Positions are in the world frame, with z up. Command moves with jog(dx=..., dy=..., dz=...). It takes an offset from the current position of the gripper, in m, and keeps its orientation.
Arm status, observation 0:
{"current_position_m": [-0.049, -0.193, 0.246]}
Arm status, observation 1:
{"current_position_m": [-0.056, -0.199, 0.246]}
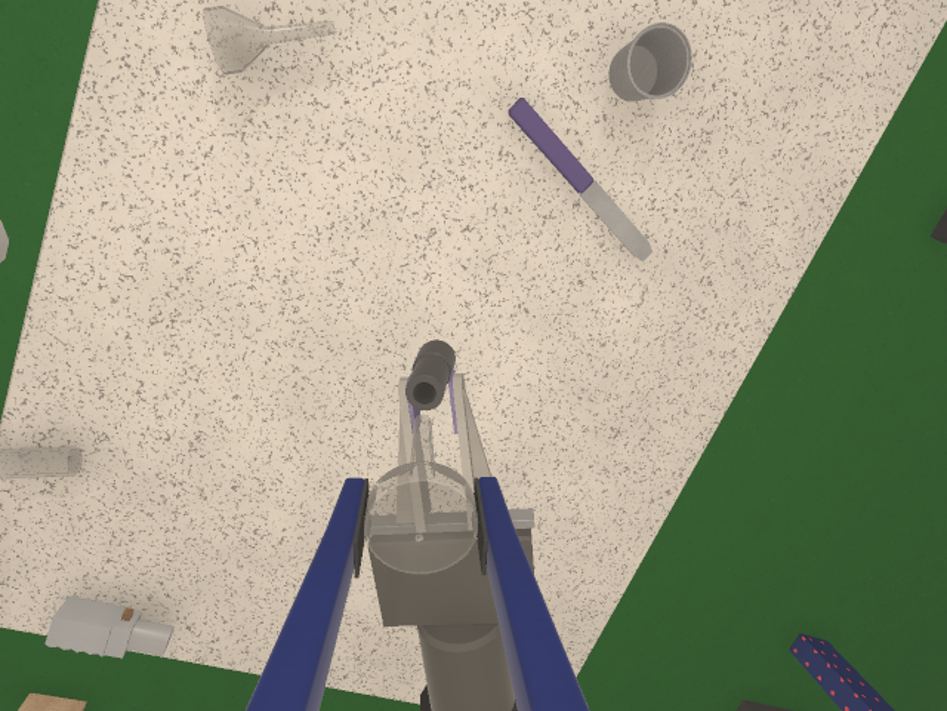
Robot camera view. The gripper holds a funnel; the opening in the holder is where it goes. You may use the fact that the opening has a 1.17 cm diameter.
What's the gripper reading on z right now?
0.246
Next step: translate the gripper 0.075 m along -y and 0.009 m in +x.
jog(dx=0.009, dy=-0.075, dz=0.000)
